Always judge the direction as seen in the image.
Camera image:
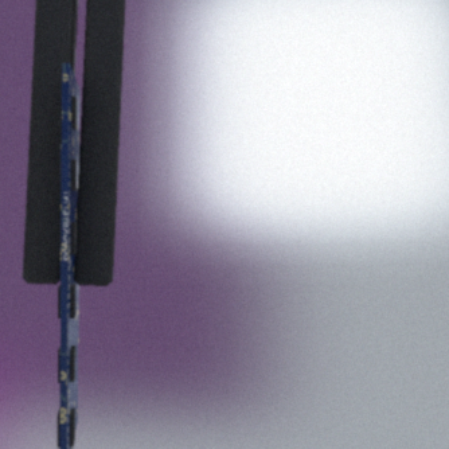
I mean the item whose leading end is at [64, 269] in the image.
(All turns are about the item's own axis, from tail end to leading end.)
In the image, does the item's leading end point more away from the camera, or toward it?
toward
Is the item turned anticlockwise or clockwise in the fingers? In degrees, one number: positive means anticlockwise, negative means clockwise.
2.3
